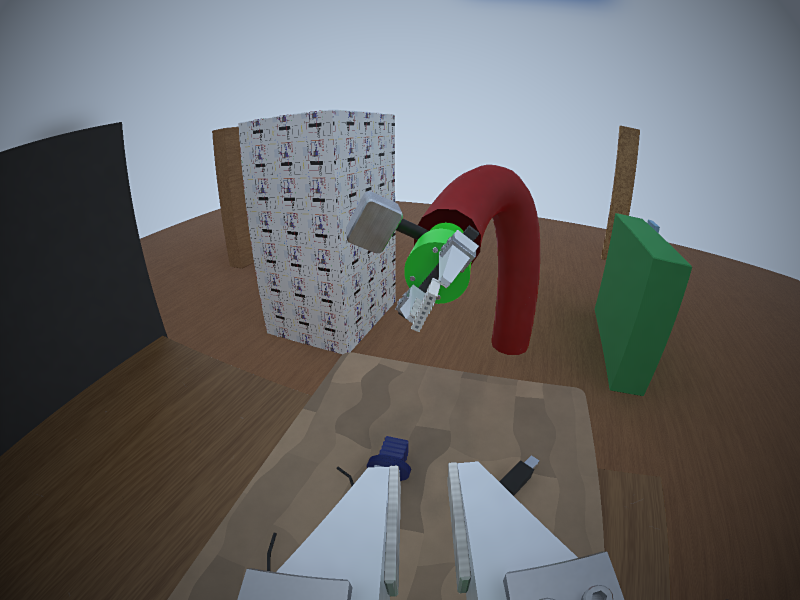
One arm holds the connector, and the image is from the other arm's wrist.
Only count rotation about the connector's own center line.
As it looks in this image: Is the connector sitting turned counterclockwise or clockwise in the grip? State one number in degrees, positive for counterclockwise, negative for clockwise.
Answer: 13
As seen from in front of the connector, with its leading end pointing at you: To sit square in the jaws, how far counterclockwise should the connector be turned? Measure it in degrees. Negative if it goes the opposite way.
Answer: -13
